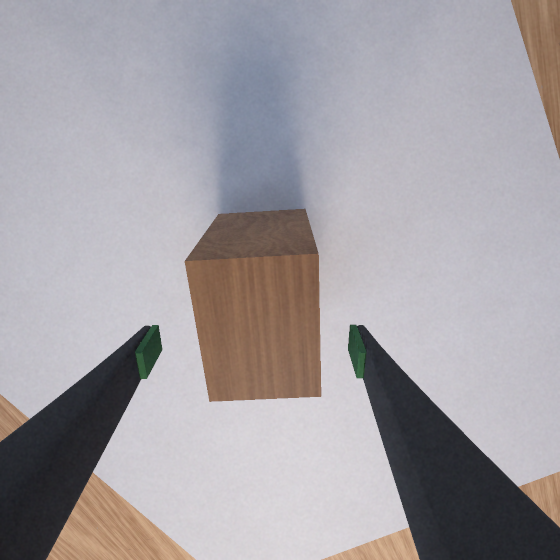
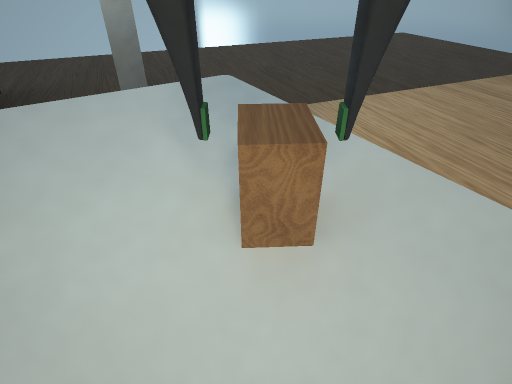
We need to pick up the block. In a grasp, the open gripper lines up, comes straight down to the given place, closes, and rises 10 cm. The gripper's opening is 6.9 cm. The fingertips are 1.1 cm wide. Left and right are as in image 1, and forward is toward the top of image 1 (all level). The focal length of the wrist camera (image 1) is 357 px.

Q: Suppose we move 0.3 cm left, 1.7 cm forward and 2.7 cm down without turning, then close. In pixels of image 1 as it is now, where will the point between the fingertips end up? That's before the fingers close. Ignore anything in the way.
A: (251, 268)

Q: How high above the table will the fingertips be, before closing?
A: 3.3 cm

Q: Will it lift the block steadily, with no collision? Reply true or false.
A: true

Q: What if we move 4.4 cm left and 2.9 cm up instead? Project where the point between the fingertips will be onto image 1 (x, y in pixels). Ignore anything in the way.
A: (97, 390)

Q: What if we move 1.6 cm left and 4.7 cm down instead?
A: (228, 284)

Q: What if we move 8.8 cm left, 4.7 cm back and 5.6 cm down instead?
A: (107, 354)

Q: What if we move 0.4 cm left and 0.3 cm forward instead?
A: (244, 328)
